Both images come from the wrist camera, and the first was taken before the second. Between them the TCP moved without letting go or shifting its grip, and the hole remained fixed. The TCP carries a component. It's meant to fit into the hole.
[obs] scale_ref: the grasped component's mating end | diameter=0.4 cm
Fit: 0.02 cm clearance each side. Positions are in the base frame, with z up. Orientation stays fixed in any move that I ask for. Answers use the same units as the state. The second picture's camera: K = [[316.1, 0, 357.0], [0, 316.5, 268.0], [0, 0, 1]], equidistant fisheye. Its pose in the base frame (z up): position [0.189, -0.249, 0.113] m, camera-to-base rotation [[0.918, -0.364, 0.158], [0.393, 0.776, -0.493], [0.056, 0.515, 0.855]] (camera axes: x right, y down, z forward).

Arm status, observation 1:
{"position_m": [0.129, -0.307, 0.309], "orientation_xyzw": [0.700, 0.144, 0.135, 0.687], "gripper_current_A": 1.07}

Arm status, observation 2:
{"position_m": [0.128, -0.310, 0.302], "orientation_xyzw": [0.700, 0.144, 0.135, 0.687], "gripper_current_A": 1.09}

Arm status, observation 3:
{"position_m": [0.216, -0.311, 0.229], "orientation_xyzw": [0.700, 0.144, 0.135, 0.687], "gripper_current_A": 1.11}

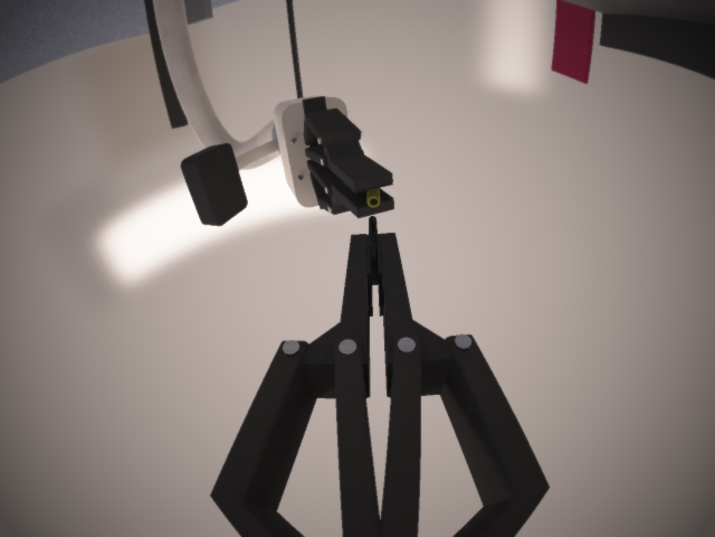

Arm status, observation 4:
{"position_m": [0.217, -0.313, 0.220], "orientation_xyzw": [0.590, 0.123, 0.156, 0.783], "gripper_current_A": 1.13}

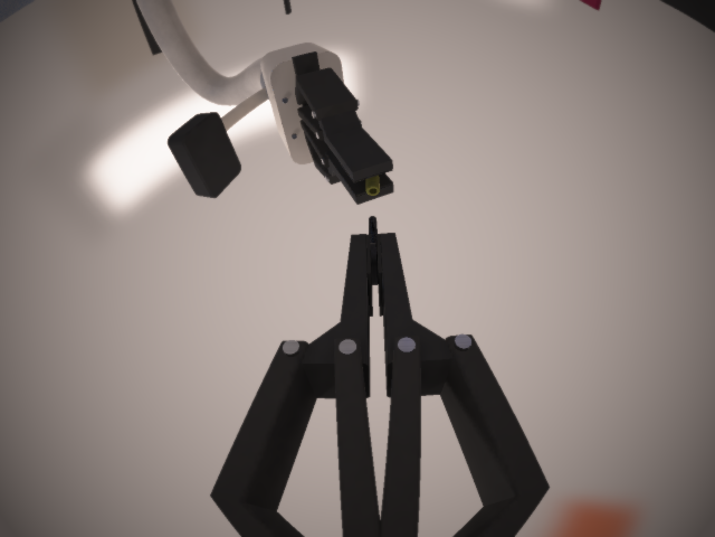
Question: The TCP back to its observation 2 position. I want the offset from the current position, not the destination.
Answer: [-0.089, 0.003, 0.082]
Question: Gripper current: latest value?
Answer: 1.13 A
